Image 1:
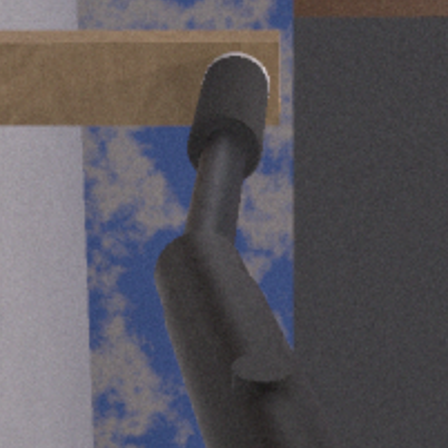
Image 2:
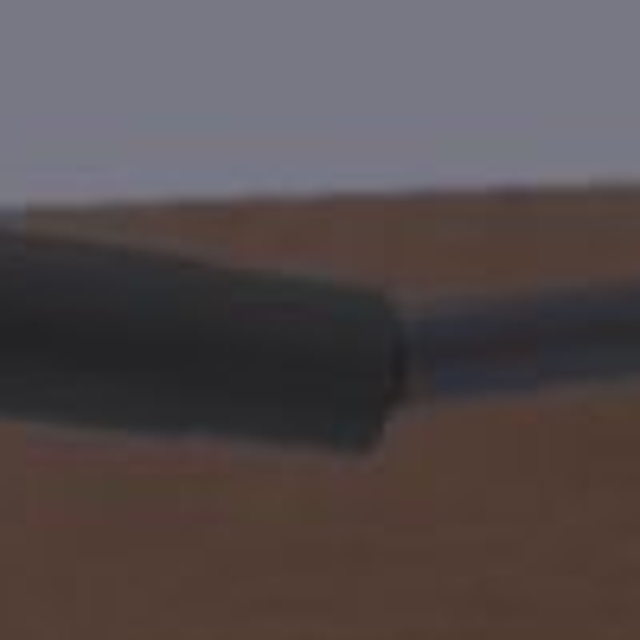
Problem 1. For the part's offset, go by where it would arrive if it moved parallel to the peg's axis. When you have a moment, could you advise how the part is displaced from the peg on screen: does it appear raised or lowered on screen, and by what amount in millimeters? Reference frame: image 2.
Lowered, 1.2 mm

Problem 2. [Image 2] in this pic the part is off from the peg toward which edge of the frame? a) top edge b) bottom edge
b

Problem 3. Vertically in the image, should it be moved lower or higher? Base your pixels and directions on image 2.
Higher

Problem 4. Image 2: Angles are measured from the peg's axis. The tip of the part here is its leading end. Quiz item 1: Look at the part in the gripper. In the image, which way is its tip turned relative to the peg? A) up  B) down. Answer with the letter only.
B

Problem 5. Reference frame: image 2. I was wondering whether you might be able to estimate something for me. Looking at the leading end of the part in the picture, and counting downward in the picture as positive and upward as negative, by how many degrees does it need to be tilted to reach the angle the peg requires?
-13°

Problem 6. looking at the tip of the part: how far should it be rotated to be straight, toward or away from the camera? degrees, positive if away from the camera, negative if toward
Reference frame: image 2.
-3°

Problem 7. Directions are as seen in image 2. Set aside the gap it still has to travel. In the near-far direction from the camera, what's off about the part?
It's too near the camera.
